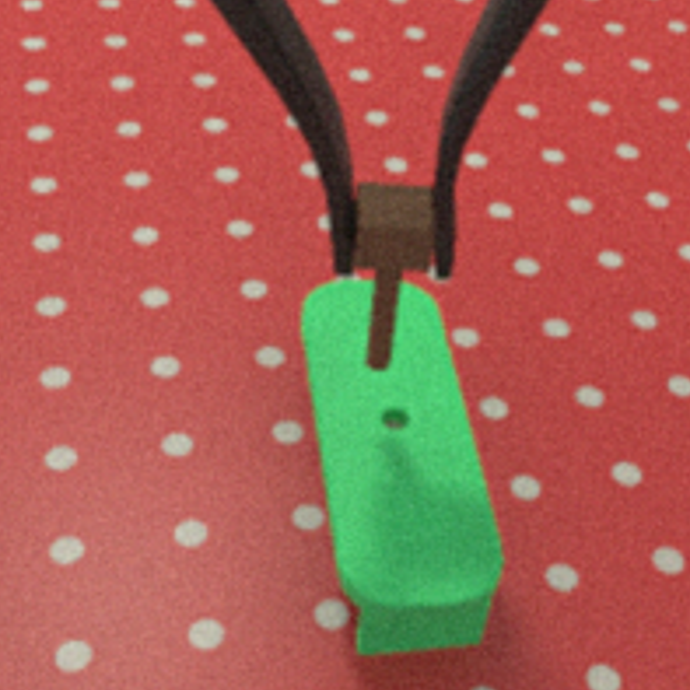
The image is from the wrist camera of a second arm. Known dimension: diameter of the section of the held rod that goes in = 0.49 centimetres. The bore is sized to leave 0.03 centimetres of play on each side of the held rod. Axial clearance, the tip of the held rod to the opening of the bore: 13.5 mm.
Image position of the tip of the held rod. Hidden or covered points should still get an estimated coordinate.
(377, 363)
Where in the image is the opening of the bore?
(395, 418)
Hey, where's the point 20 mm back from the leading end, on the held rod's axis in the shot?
(387, 282)
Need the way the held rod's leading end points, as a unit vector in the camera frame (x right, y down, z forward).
[-0.12, 0.70, 0.70]
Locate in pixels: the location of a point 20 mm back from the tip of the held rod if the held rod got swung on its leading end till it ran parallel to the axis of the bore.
(387, 282)
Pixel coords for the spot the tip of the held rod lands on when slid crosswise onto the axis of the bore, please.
(402, 369)
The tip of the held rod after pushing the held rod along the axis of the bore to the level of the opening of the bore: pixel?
(372, 412)
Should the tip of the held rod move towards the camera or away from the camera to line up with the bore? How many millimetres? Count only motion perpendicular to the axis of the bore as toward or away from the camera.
0.6 mm towards
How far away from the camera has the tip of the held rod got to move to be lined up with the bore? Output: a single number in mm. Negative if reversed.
-0.6
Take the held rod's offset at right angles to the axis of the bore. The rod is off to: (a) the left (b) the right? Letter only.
a
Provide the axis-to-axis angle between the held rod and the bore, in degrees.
0
